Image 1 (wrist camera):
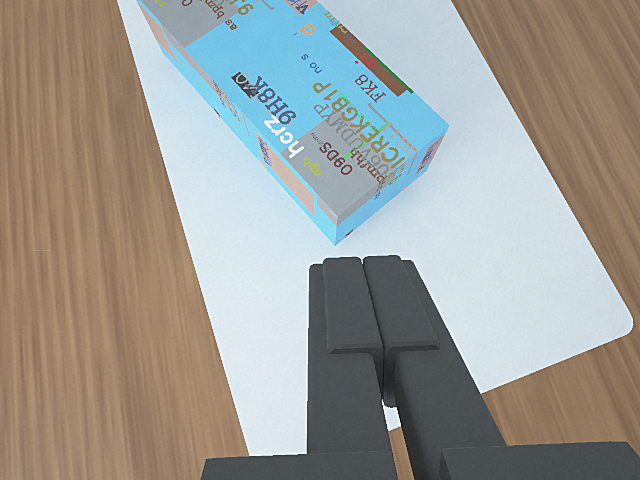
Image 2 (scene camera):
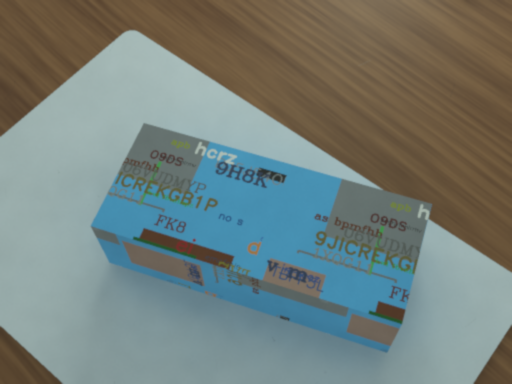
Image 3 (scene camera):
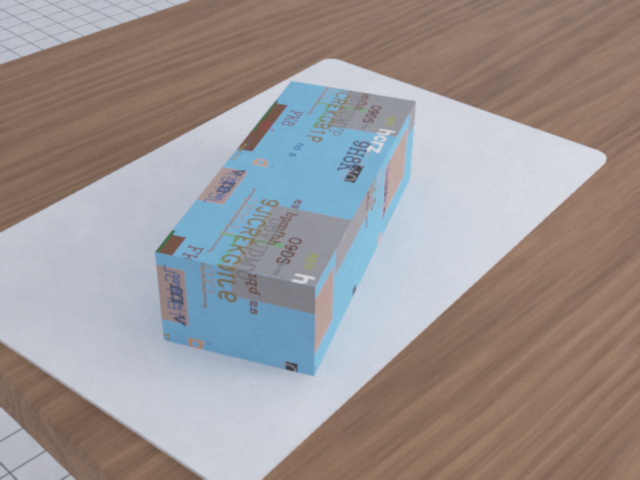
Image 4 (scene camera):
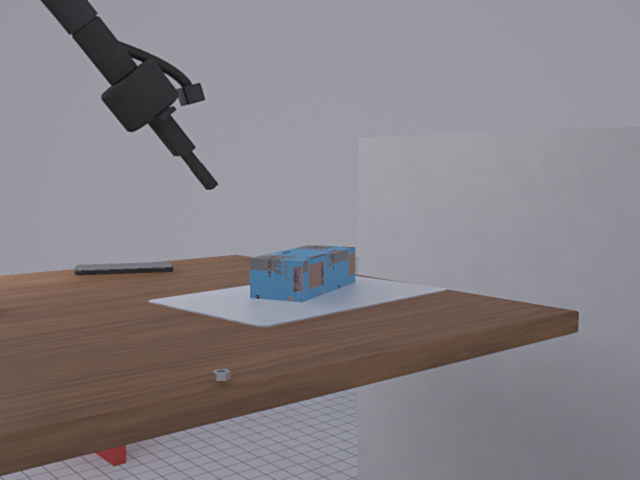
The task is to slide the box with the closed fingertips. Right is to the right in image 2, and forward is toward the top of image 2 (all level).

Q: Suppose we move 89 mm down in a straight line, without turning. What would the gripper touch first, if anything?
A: Nothing
